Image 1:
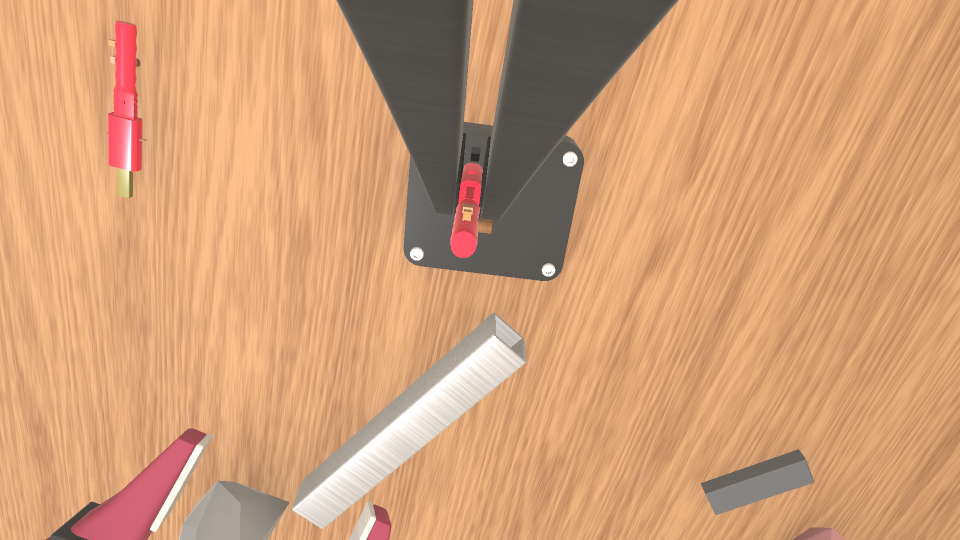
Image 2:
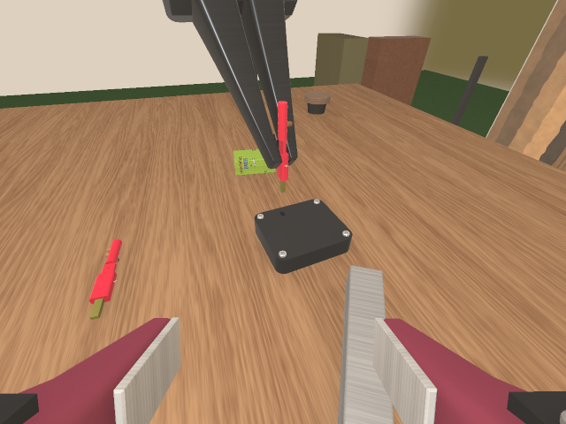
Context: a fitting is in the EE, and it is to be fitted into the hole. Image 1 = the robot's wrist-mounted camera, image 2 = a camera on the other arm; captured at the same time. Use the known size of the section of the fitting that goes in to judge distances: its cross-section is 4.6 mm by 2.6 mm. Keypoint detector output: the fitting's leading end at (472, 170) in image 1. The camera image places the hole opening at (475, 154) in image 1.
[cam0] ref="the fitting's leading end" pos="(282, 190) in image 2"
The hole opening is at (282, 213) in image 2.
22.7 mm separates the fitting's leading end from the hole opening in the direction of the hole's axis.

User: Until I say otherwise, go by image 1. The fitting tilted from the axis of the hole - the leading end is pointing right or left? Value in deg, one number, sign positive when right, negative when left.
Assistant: 0
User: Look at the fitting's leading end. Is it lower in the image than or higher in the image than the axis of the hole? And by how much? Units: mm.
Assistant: 0 mm
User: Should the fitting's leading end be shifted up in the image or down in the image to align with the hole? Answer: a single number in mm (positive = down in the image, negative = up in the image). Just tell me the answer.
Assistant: 0
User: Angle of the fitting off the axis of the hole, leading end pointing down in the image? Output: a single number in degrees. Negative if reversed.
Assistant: 0
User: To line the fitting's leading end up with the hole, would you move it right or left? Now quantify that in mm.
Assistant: 0 mm
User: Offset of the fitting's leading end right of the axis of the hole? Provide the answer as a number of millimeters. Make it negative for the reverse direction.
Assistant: 0
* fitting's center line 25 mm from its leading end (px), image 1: (470, 192)
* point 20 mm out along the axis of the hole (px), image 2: (282, 193)
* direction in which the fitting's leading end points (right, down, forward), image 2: [-0.01, 0.78, 0.63]
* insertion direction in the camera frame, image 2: [-0.01, 0.77, 0.63]
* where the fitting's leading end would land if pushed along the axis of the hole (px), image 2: (282, 213)
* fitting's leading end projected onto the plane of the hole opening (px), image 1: (474, 154)
